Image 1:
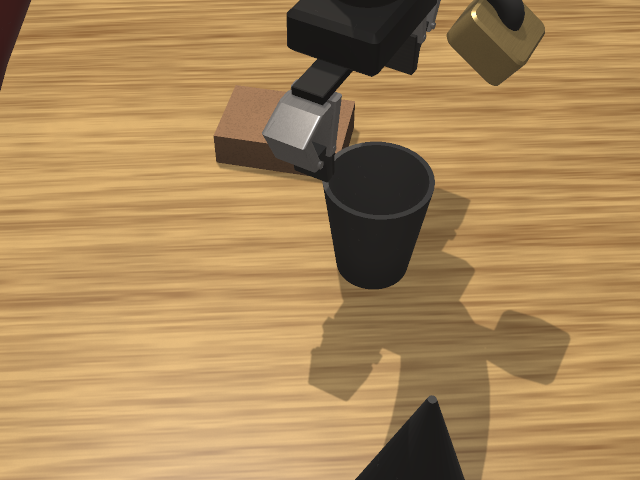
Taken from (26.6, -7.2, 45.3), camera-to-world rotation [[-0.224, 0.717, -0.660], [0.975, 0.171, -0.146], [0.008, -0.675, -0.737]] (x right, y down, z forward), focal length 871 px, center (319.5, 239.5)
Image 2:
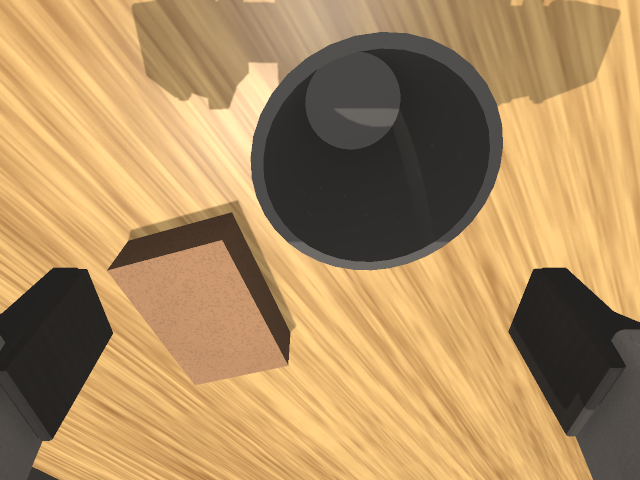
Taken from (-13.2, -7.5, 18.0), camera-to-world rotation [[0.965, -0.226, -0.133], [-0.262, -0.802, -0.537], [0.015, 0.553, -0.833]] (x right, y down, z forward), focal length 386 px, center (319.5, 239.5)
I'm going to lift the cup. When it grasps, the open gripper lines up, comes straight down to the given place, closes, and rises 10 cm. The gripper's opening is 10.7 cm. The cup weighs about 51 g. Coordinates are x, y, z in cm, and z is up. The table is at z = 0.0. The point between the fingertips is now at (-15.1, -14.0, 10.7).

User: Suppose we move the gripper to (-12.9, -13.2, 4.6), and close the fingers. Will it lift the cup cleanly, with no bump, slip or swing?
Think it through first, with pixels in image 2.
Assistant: Open fingertips: (218, 160) and (508, 161)
Their height above the table: 4.6 cm
Way in: clear.
The fingers overlap it by 3.3 cm from their tips.
Width at the pads: 6.8 cm
Once gripped, the pads press on it about 10° from head-on.
Weight: about 51 g
Center of mass: (360, 126), 1.1 cm horizontally from the middle of where it's gripped
The pads can hold that.
Answer: Yes

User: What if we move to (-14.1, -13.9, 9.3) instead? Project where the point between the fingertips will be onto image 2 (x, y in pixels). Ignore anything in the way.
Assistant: (345, 258)

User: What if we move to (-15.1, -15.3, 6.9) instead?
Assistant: (322, 255)
